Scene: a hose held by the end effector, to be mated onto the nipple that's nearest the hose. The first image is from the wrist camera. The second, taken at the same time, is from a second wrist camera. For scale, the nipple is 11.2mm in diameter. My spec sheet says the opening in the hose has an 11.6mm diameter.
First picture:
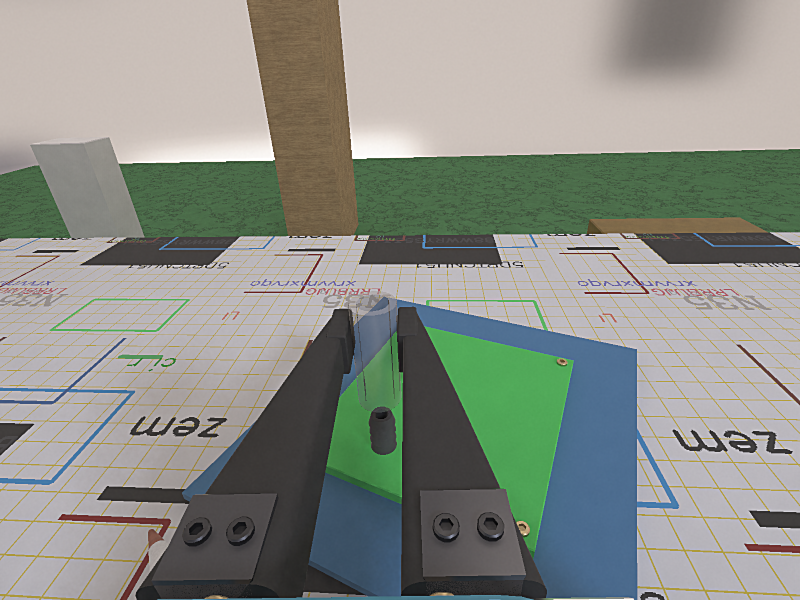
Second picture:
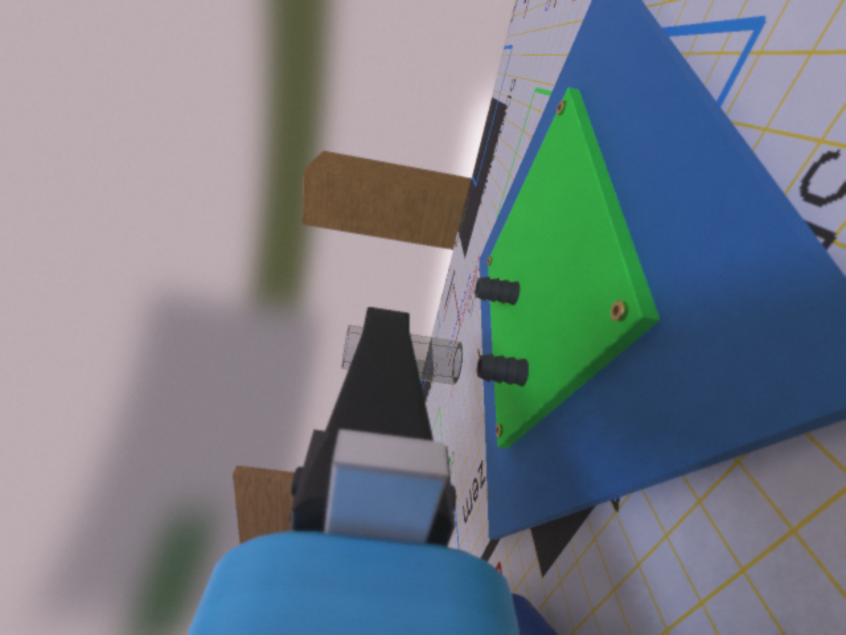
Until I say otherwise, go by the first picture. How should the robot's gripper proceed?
It's lined up and straight, so push it straight on.
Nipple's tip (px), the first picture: (381, 414)
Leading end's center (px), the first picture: (380, 397)
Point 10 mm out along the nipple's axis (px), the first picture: (379, 395)
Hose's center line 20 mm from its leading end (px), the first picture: (376, 357)
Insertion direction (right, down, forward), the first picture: [0.03, 0.87, 0.49]
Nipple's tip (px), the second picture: (479, 366)
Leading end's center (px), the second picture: (457, 362)
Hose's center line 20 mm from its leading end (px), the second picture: (406, 355)
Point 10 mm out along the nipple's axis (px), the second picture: (455, 362)
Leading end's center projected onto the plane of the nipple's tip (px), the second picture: (479, 366)
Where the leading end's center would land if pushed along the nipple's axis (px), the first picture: (381, 414)
